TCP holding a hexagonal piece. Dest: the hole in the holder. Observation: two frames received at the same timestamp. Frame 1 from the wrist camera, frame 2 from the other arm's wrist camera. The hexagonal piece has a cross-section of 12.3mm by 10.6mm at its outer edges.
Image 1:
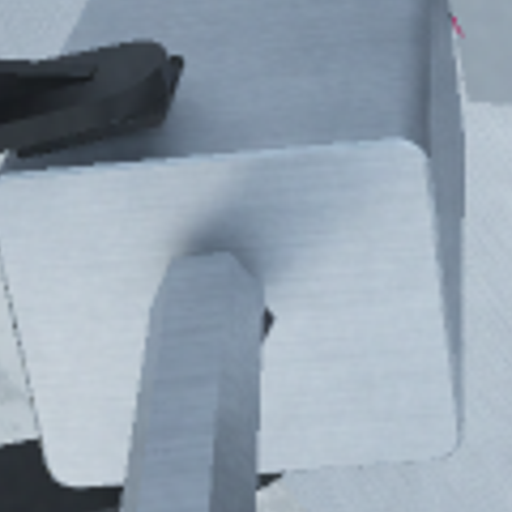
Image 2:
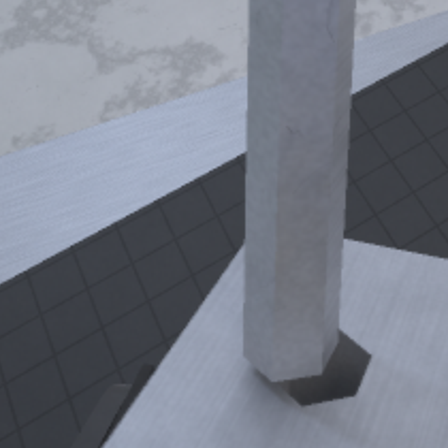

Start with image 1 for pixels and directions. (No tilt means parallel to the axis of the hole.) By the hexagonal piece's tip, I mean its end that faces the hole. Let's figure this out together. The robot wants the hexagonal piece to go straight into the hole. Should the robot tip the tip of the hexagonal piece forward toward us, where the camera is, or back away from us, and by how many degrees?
Forward toward us, 2 degrees.
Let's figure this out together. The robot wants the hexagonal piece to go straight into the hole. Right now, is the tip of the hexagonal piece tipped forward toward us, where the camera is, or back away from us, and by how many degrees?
Back away from us, 2 degrees.
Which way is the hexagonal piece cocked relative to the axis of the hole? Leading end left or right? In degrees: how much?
Left, 5°
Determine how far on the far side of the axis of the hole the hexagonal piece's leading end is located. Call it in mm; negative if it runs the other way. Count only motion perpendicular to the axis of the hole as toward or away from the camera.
-3.9
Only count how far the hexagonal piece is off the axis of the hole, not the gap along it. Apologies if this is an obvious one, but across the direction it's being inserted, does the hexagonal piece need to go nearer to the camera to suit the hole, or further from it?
further
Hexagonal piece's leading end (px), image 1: (207, 297)
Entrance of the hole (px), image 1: (214, 322)
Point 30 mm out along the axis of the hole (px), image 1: (171, 501)
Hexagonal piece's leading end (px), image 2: (291, 349)
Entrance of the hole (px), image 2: (321, 365)
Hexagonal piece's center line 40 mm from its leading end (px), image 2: (301, 63)
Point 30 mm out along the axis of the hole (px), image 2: (323, 169)
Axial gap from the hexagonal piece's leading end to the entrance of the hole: 1.5 mm
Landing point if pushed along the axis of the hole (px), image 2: (291, 358)
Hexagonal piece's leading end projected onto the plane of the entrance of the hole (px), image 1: (209, 289)
